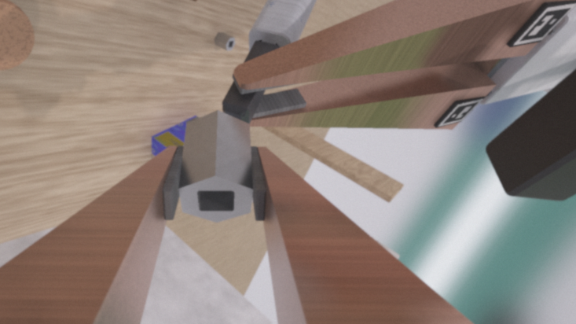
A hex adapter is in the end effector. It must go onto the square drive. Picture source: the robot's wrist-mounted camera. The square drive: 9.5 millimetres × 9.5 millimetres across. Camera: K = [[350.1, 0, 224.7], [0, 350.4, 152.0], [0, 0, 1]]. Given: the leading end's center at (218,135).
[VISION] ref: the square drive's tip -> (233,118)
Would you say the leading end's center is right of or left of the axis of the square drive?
left
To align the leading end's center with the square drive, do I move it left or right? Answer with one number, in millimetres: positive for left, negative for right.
-1.8
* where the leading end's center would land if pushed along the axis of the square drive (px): (228,115)
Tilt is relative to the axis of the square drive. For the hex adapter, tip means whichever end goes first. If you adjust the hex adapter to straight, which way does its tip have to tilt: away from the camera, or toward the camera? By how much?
Toward the camera, 17 degrees
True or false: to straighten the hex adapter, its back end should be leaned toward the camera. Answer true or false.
false
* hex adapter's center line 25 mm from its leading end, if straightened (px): (183,202)
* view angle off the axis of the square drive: 56°
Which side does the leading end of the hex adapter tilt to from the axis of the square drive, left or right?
left
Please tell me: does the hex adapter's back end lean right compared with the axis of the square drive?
yes
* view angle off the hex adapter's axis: 45°
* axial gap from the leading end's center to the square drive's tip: 8.8 mm
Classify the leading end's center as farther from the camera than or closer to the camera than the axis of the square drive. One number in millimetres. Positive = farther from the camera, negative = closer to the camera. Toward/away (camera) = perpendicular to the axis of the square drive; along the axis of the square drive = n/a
-0.3
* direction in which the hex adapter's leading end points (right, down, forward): [0.01, -0.74, 0.67]
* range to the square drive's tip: 11.7 cm
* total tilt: 25°
